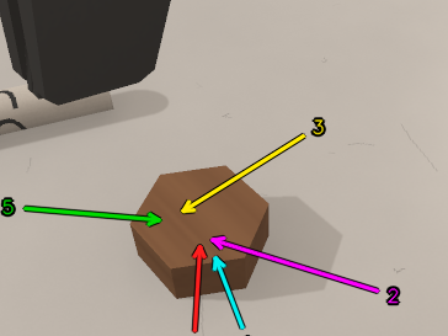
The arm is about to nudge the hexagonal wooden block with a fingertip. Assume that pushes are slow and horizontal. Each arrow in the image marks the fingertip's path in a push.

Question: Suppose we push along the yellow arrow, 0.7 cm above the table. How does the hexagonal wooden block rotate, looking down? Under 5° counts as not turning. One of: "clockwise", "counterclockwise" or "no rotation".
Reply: counterclockwise
